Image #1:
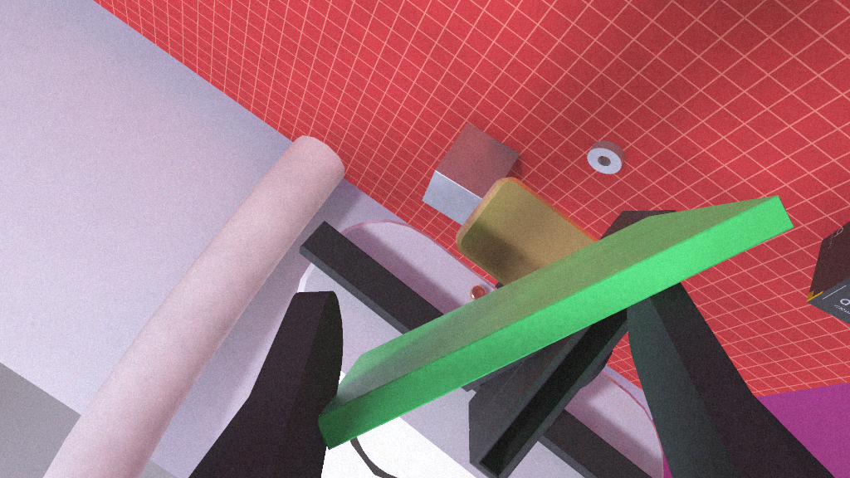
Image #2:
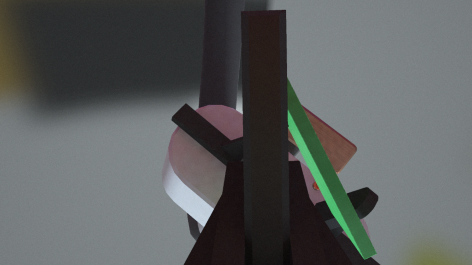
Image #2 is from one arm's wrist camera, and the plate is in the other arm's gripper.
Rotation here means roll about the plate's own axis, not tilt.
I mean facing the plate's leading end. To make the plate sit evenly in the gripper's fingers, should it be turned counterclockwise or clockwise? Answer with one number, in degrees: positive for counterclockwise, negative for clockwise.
23
